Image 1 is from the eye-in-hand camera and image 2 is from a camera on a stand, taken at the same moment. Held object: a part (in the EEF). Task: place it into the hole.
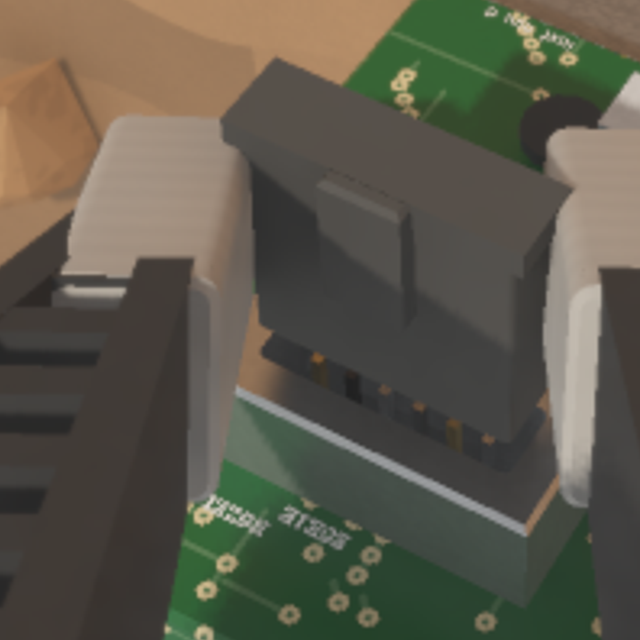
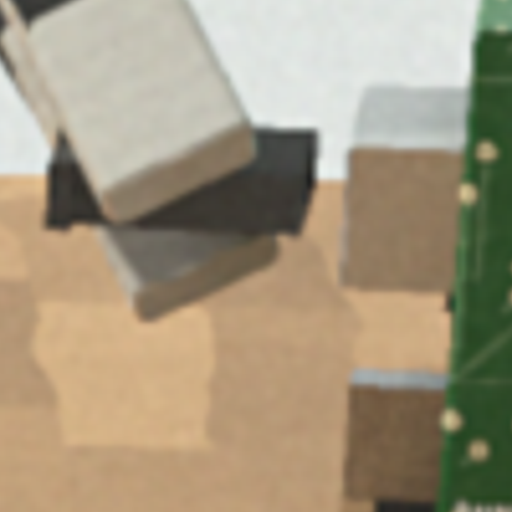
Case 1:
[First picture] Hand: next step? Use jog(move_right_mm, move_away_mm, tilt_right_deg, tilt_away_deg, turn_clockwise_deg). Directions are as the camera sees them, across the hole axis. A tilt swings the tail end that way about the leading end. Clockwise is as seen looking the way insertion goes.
jog(-0.1, 0.1, 0, 0, 0)

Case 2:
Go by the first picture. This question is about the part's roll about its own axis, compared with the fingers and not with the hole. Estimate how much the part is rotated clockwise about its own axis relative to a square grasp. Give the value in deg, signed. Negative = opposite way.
+30

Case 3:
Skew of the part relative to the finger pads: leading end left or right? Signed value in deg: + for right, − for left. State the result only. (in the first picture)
+2

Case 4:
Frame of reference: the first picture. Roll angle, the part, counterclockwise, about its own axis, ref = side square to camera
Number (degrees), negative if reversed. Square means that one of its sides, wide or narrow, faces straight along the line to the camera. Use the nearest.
-33
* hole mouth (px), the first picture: (402, 383)
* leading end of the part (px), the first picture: (402, 357)
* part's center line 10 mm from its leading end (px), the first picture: (398, 256)
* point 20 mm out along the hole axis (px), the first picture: (393, 176)
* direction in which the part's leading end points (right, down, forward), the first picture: [-0.06, 0.69, 0.72]
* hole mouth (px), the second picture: (350, 184)
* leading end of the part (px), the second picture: (311, 182)
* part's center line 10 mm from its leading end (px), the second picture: (179, 176)
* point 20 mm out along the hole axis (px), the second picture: (86, 173)
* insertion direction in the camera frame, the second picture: [0.96, 0.08, -0.27]
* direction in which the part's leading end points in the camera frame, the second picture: [0.96, 0.08, -0.28]
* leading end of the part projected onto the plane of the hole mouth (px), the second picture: (350, 184)
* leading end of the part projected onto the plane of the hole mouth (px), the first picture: (403, 384)
